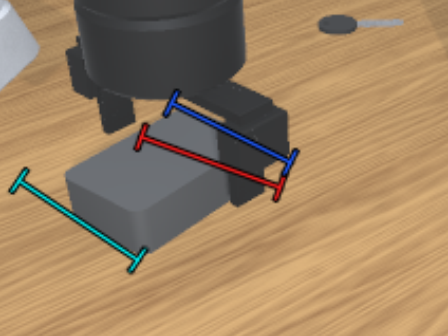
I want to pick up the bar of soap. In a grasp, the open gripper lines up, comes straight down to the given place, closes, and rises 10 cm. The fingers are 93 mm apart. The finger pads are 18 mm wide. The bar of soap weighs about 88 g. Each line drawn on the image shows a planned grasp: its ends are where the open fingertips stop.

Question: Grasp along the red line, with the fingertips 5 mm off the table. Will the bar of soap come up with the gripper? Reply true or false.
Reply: true
